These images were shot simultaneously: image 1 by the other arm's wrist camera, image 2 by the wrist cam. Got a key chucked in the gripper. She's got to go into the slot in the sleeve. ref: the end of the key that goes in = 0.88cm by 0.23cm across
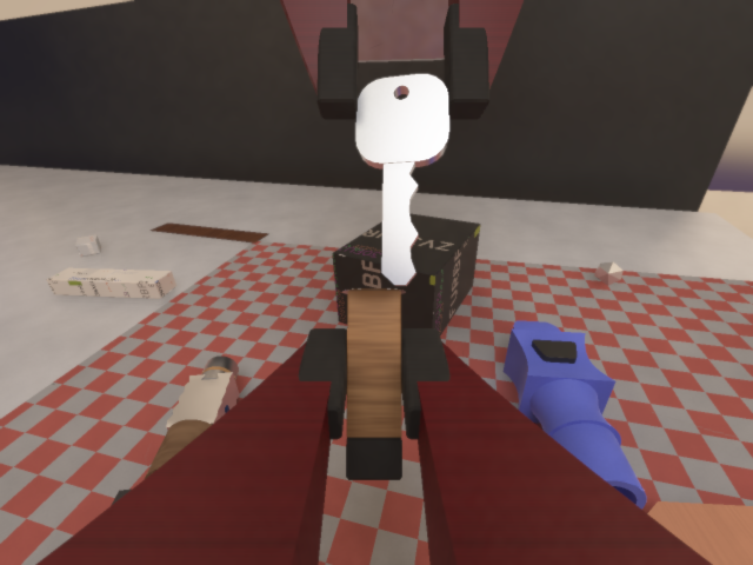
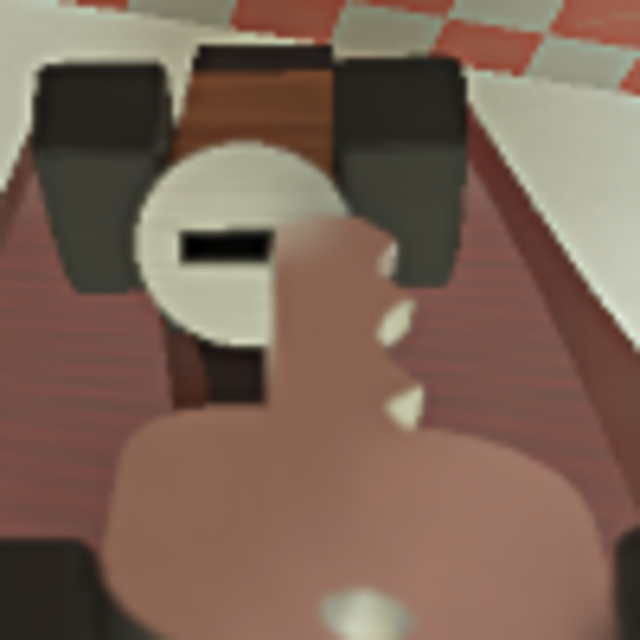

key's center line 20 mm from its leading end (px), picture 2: (345, 360)
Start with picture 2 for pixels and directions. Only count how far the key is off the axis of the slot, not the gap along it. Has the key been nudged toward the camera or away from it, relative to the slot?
Toward it
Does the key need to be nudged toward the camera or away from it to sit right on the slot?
Away from it
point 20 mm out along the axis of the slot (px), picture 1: (374, 210)
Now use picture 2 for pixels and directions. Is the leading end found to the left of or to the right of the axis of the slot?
right
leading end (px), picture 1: (400, 285)
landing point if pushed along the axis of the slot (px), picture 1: (400, 293)
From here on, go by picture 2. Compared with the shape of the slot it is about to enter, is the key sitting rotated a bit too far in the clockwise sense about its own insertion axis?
Yes
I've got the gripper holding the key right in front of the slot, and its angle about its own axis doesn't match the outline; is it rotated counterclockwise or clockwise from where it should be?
It's rotated 10° clockwise from where it should be.
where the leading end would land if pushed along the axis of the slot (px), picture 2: (338, 221)
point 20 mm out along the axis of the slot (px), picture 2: (231, 375)
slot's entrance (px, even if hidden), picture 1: (374, 292)
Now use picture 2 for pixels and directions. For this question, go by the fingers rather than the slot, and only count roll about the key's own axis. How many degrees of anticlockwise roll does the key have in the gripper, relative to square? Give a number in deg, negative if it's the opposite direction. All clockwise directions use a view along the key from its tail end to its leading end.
-10
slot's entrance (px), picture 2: (246, 246)
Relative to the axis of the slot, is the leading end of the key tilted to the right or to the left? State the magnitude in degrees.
1° left
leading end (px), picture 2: (338, 231)
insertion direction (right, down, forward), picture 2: [-0.02, -0.39, 0.92]
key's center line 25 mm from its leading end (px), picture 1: (401, 185)
